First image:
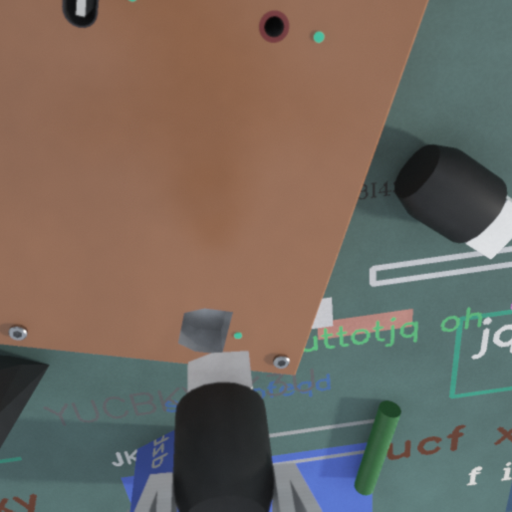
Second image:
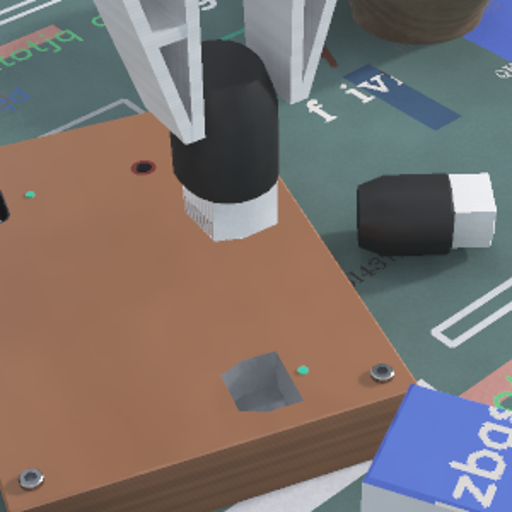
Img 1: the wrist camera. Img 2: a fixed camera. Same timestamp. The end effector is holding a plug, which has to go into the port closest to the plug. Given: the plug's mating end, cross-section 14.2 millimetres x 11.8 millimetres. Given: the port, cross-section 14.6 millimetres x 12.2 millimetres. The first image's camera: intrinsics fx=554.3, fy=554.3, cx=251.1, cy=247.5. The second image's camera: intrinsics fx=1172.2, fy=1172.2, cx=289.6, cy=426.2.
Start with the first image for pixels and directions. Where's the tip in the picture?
(219, 377)
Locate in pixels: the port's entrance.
(204, 331)
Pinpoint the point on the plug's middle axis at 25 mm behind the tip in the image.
(224, 492)
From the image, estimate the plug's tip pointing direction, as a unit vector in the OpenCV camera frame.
[-0.08, -0.56, 0.83]
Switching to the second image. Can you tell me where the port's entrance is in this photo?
(259, 384)
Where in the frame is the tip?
(227, 215)
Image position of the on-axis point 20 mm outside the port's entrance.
(255, 304)
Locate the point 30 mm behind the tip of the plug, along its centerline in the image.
(220, 65)
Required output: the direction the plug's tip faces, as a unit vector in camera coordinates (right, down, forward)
[0.00, 0.66, 0.75]
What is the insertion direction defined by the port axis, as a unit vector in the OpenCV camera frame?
[0.02, 0.67, 0.74]
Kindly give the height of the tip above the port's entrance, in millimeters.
29.9 mm
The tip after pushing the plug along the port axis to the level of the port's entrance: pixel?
(236, 338)
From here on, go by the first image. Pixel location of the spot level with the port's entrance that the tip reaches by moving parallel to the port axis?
(215, 288)
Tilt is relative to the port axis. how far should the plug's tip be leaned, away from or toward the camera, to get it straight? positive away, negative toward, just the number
+2°
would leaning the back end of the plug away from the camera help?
no
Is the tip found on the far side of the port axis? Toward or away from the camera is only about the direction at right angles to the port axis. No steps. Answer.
no
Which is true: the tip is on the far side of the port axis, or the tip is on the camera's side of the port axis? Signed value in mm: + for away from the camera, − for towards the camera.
-13.3
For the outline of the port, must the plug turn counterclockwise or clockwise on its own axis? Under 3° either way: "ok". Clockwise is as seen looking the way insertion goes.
clockwise
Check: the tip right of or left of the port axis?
right
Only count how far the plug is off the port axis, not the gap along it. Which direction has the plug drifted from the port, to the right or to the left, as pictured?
It has drifted to the right.
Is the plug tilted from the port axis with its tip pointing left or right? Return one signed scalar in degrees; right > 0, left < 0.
0
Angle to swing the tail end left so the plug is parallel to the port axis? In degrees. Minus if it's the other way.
0
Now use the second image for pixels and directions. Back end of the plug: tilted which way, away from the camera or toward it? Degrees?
Toward the camera, 2°
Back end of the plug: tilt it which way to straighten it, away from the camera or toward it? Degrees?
Away from the camera, 2°
